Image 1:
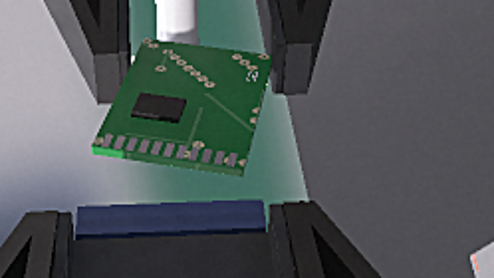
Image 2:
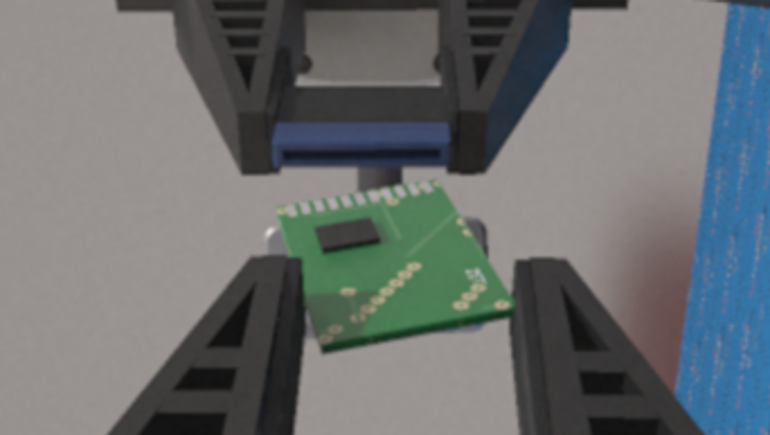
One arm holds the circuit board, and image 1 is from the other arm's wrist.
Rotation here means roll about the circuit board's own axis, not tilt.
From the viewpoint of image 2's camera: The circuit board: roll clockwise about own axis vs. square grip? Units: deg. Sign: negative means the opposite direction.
-4.4
